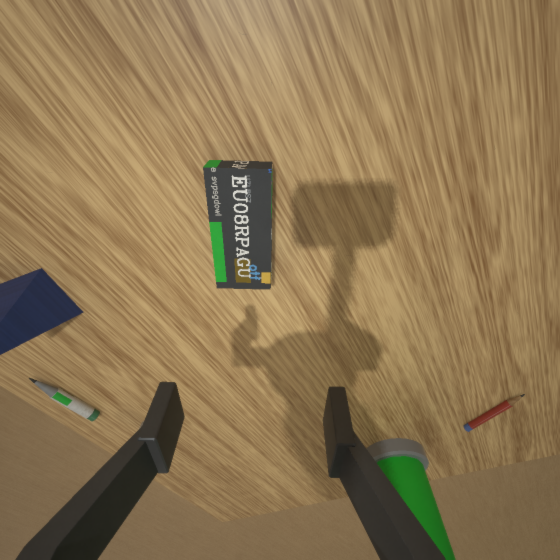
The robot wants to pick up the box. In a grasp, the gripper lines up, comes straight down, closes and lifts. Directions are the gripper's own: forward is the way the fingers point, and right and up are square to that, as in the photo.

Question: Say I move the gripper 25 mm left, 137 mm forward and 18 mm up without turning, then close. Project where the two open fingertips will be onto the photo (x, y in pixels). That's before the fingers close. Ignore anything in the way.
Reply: (194, 230) and (277, 232)

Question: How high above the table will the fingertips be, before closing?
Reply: 15 mm

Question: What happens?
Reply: It's held firmly, and lifts cleanly.

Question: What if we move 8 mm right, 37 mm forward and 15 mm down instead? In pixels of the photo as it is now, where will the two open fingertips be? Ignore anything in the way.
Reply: (217, 359) and (330, 362)

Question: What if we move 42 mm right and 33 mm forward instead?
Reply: (277, 346) and (397, 349)

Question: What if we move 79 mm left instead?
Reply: (3, 395) and (147, 399)

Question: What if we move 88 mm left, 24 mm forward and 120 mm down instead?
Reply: (94, 467) and (182, 469)

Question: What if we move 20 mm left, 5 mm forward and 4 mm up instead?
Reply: (139, 384) and (281, 388)

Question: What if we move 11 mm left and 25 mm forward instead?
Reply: (173, 356) and (298, 359)

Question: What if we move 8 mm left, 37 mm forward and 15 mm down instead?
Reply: (188, 358) and (300, 361)
